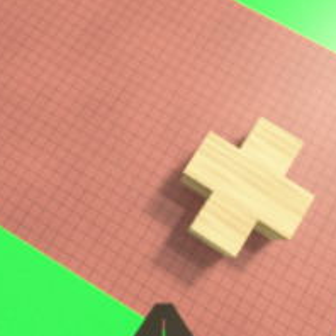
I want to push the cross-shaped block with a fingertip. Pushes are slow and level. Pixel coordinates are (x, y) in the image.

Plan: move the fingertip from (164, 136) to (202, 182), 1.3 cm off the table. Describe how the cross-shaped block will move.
It slides, and turns counterclockwise by about 30° (seen from above).
